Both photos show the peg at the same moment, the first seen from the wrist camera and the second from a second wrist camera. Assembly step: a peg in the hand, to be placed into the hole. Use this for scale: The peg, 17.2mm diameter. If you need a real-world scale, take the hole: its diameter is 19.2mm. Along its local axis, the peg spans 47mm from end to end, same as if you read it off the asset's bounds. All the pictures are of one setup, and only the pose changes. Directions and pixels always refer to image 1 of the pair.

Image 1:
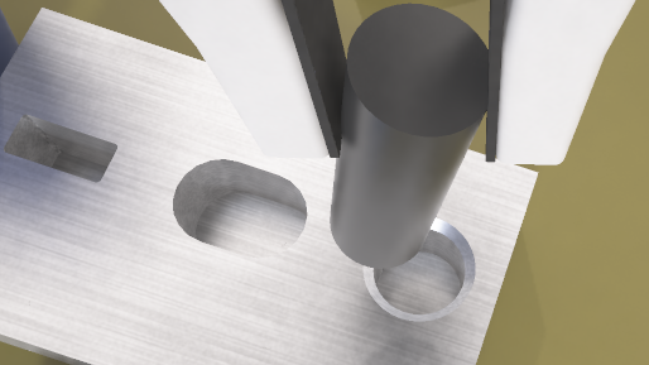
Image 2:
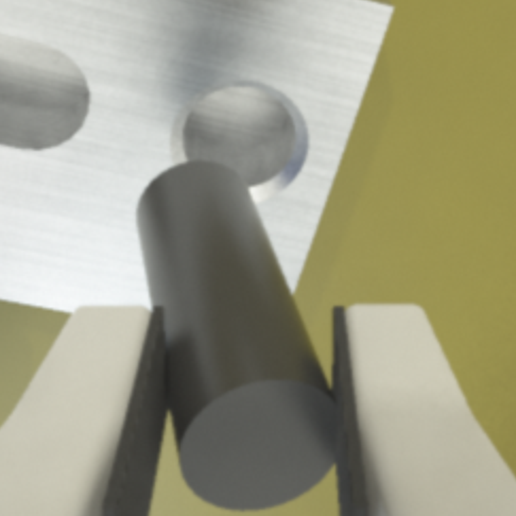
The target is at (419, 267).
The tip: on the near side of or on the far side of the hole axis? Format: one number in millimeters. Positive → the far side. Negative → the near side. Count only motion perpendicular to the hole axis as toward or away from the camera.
1

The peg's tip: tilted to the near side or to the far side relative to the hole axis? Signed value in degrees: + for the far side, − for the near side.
1

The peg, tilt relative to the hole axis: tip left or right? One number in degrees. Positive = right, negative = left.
-9

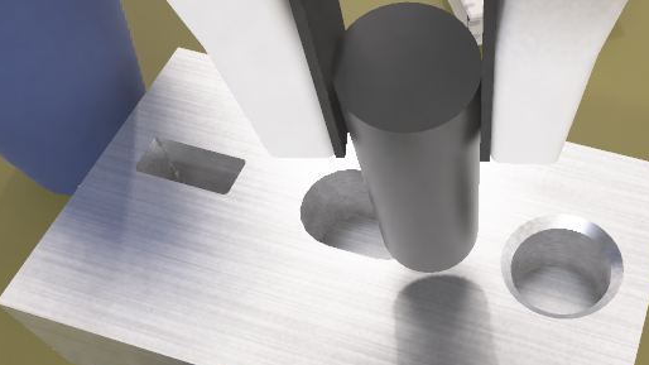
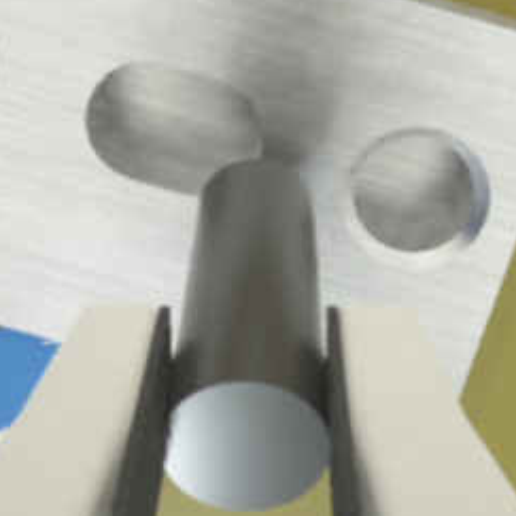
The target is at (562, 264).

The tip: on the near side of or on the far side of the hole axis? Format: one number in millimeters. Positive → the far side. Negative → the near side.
1

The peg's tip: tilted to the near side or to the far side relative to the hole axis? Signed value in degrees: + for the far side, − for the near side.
12

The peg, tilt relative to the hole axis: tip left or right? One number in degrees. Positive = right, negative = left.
-1

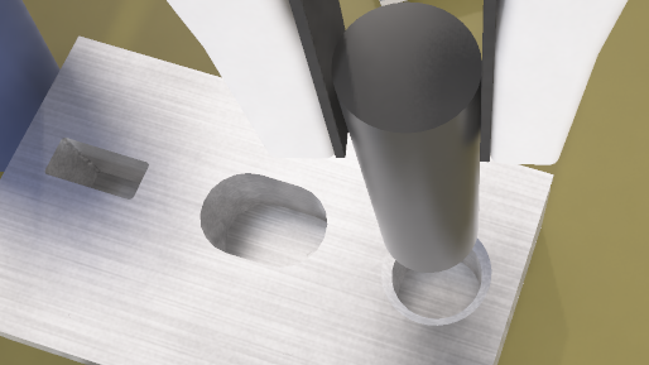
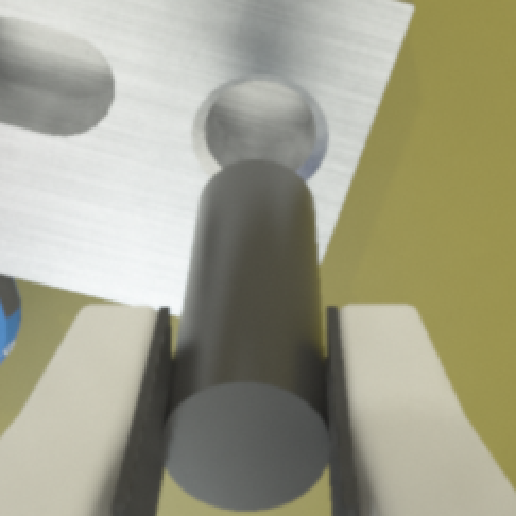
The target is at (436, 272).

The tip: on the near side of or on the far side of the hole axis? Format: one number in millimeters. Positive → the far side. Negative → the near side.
0

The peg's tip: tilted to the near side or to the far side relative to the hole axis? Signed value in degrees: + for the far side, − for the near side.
0

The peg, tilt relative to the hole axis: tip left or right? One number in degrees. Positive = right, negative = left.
0

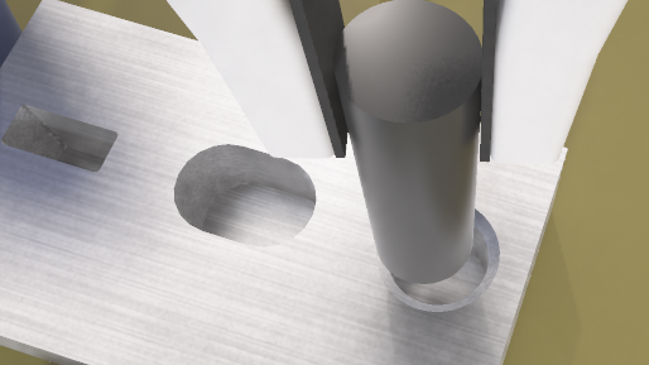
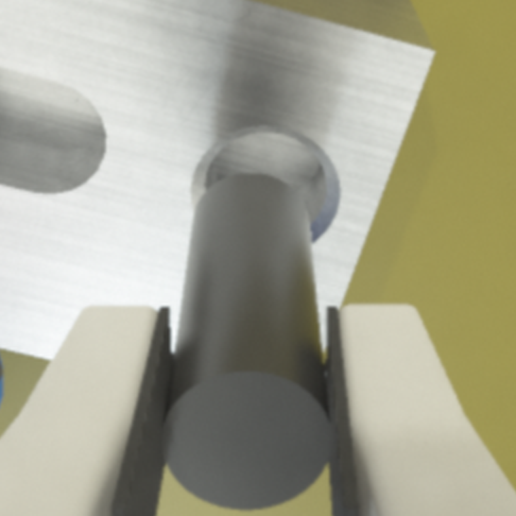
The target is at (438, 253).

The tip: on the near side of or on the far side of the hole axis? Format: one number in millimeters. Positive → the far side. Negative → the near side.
-1

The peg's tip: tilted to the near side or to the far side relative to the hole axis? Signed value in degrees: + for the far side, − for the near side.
-2

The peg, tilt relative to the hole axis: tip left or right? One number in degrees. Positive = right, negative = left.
-1

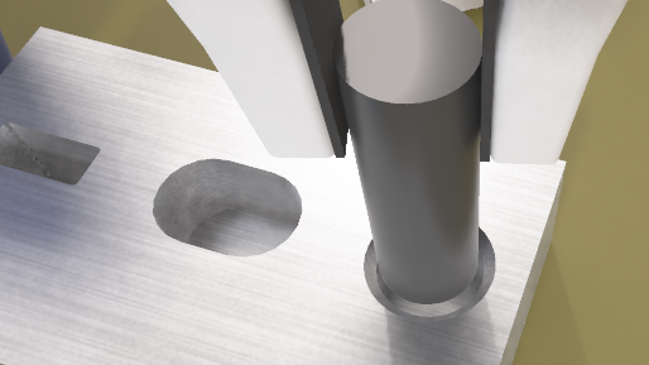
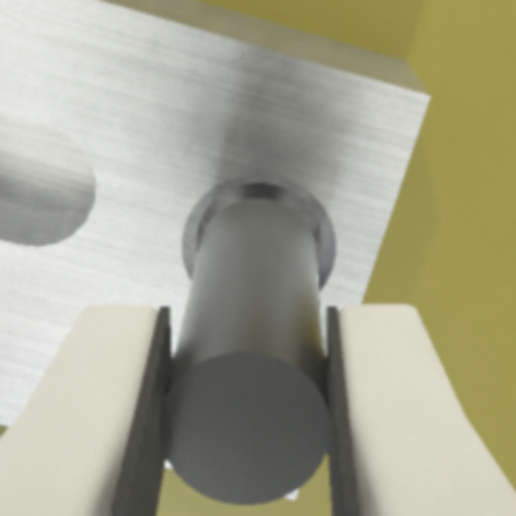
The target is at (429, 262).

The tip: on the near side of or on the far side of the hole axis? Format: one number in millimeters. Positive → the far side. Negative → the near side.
0

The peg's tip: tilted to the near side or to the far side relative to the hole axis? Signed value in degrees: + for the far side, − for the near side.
0

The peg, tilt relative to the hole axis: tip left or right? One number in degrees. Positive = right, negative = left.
0
